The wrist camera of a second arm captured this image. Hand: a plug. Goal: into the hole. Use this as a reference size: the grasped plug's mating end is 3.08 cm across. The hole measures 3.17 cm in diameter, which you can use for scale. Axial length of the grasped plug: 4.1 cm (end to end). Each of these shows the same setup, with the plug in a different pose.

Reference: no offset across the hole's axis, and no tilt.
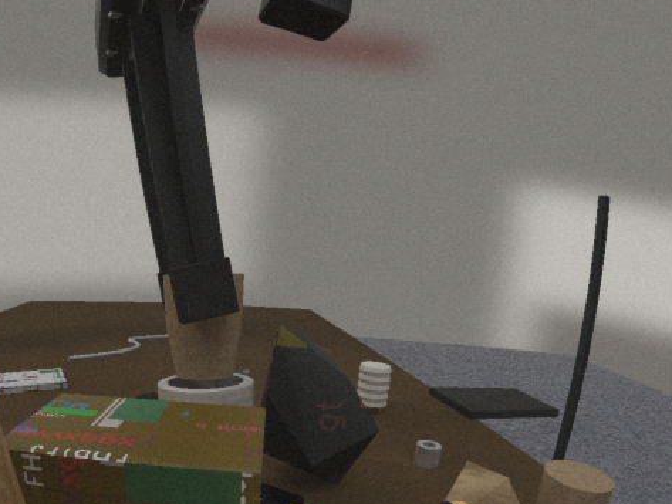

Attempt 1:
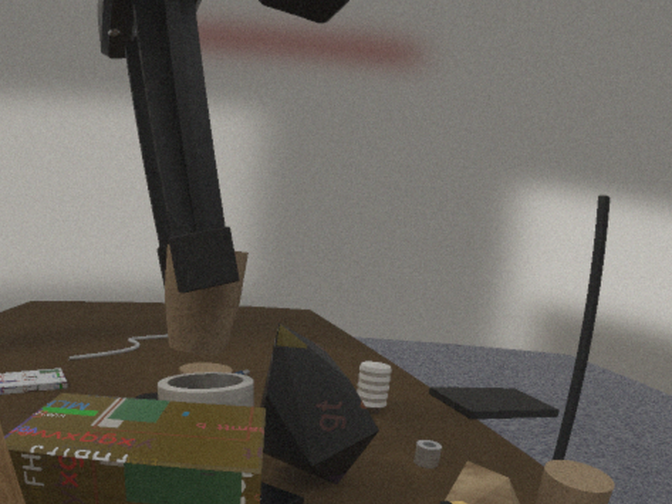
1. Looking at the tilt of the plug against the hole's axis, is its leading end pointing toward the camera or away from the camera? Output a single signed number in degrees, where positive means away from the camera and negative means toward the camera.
4.0
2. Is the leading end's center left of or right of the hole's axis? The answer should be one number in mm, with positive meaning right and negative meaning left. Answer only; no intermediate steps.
-3.0
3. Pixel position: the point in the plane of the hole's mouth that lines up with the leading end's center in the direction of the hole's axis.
(198, 379)
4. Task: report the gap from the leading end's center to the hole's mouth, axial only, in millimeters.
13.5 mm

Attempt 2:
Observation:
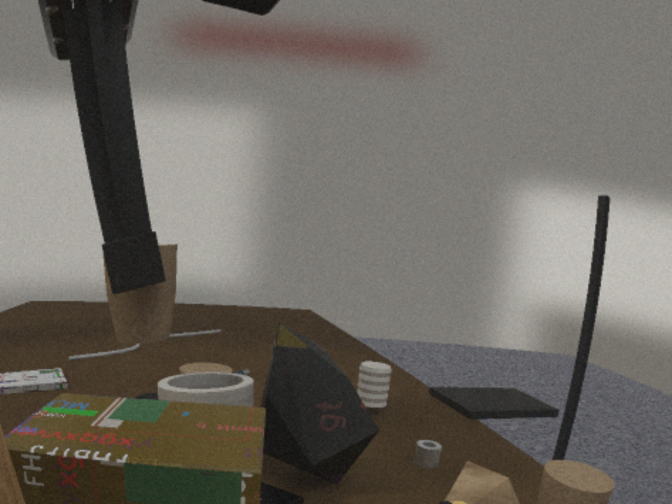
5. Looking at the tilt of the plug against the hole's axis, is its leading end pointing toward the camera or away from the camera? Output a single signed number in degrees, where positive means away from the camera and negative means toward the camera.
5.2
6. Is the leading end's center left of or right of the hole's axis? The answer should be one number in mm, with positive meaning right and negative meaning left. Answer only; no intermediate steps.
-26.0
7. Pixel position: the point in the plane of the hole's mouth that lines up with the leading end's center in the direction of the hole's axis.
(145, 374)
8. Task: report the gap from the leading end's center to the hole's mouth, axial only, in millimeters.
16.3 mm

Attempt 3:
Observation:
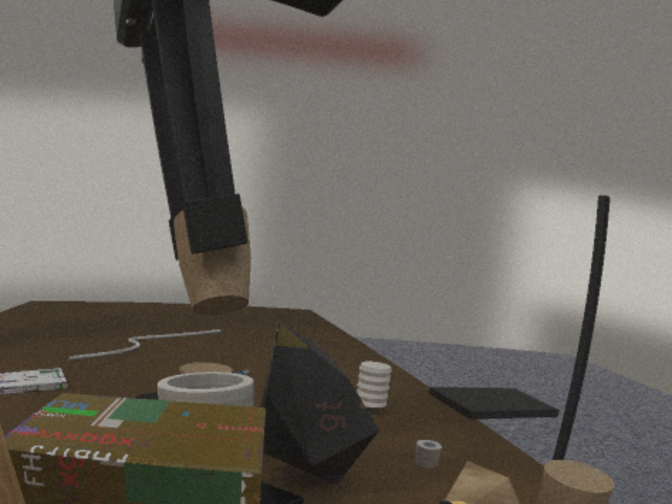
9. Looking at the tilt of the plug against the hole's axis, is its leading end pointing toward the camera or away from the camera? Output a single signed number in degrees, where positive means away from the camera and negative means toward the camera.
-21.6
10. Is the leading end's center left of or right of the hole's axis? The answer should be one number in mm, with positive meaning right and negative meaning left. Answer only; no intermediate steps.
6.8
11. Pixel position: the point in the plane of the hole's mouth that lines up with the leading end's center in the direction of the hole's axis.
(221, 378)
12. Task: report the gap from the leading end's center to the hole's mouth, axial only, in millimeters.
30.3 mm

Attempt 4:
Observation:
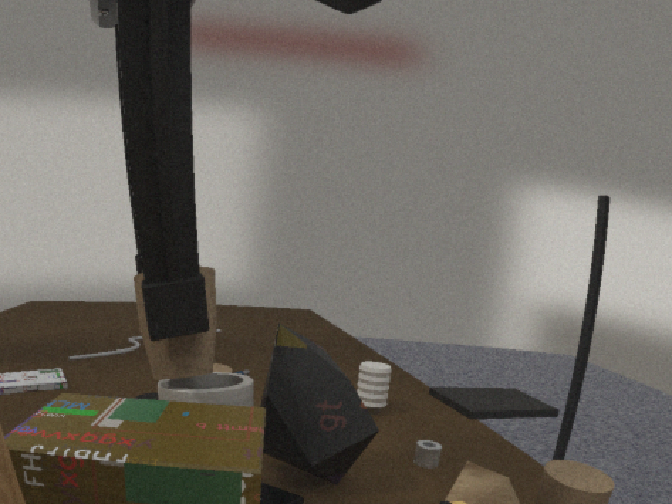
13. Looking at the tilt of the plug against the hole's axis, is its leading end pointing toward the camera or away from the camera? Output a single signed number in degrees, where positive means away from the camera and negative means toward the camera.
-7.1
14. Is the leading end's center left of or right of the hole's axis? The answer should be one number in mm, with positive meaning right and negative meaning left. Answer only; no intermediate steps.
-8.8
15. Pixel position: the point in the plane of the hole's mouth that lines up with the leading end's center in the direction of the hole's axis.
(183, 384)
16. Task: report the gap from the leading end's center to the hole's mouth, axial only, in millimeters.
3.5 mm
